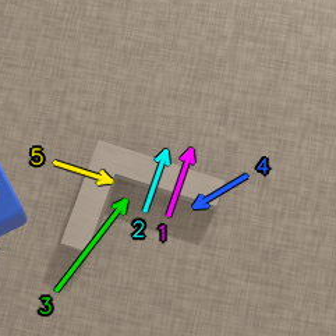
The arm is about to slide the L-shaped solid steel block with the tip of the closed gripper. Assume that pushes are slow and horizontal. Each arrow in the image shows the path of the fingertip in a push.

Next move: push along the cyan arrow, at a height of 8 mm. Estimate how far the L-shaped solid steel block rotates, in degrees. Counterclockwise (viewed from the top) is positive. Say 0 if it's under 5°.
17
